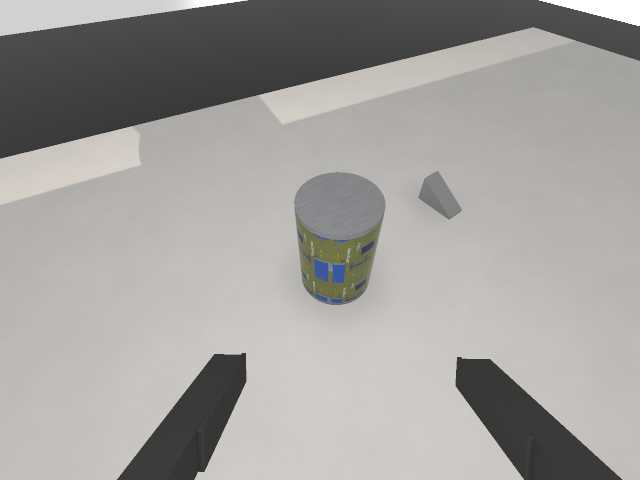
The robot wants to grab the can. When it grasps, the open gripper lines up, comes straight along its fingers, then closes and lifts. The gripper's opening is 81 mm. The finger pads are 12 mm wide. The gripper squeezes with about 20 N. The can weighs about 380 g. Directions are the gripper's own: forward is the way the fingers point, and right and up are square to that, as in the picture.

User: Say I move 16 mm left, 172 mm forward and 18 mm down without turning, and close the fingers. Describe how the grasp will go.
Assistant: A finger catches its edge, and pushes it aside.
